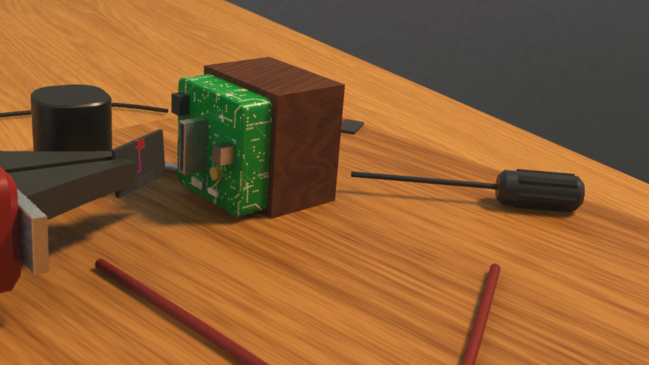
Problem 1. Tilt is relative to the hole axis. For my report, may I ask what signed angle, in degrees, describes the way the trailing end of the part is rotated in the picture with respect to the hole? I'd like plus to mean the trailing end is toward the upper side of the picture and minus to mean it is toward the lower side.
-10°

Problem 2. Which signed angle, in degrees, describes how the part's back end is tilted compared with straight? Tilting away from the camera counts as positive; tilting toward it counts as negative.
-12°

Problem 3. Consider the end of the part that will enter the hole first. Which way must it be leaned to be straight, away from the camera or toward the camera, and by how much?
Toward the camera, 12°

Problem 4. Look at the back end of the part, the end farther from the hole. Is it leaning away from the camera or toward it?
Toward it
